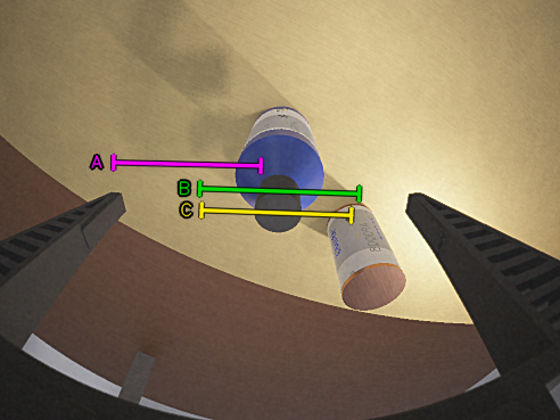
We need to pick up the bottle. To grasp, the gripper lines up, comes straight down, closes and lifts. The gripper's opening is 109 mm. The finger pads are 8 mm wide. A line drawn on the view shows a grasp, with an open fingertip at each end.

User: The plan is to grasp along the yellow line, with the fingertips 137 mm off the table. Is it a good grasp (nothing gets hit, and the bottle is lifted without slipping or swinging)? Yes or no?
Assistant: No
